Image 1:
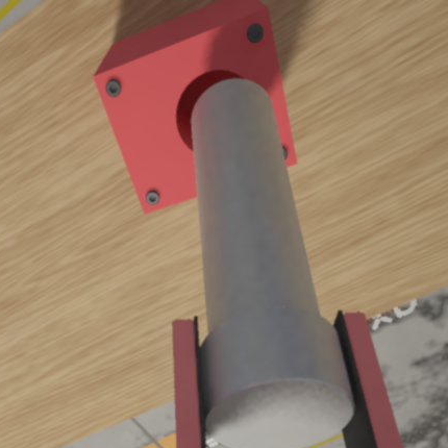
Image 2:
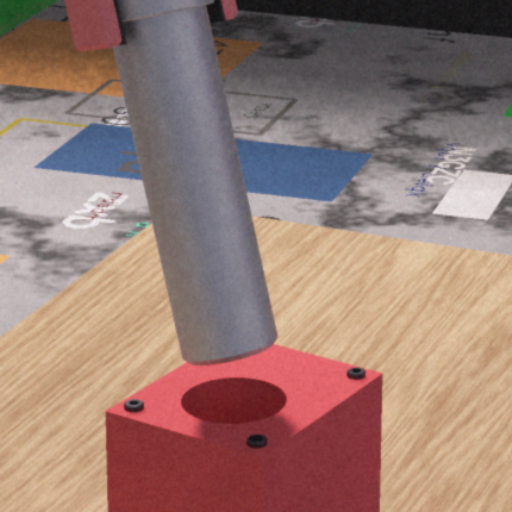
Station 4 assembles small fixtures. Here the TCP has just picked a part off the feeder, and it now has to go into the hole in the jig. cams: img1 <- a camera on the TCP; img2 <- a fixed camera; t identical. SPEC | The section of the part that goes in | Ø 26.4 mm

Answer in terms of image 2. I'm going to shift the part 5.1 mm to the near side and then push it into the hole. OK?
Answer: No. That move goes the wrong way. Tilt the part's back end 12 degrees right and 14 degrees to the near side, pivoting on its leading end. Move the part 5.1 mm to the far side. Then slide it straight in.
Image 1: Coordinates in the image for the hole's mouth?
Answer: (216, 116)
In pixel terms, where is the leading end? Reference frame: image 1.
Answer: (231, 116)
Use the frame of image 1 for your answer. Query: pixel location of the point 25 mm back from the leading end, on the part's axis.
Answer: (238, 163)
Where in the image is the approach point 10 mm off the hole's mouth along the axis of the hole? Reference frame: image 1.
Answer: (218, 123)
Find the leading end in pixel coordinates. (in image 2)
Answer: (231, 353)
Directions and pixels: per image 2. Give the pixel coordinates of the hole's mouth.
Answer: (234, 400)
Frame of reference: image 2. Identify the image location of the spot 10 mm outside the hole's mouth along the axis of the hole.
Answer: (234, 367)
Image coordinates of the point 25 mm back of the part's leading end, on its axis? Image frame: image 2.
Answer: (212, 264)
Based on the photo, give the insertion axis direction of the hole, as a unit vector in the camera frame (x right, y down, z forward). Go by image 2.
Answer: [-0.05, 0.95, 0.32]
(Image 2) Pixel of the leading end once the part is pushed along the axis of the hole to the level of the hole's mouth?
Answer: (231, 408)
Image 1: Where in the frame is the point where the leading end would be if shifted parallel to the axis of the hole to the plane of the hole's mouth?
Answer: (227, 104)
